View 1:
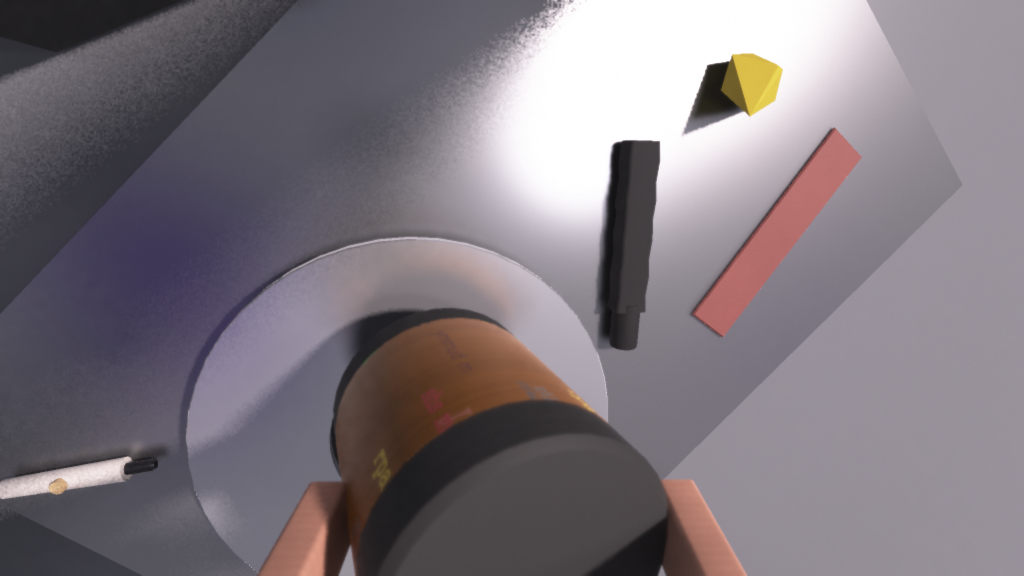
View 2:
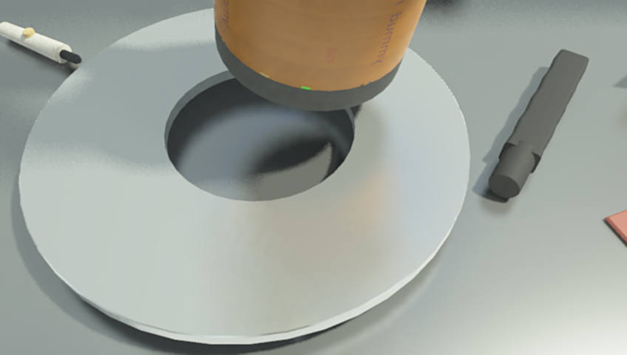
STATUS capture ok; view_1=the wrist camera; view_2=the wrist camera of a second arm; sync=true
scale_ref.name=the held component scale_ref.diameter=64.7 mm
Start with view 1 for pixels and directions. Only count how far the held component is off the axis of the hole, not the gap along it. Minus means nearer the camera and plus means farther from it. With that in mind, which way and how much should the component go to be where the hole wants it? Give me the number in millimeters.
+25.4 mm
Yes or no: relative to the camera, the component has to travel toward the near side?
No
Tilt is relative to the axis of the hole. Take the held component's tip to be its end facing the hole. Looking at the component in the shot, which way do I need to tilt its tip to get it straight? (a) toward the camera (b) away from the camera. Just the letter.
b
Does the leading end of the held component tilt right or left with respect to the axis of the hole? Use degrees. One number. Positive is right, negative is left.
-10
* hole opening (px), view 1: [423, 436]
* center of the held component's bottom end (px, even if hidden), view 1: [437, 399]
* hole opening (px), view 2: [260, 125]
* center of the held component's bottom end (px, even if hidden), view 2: [309, 42]
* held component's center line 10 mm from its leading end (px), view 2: [313, 19]
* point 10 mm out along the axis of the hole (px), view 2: [258, 104]
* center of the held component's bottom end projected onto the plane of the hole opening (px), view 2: [309, 88]
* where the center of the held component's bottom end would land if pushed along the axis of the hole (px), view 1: [432, 372]
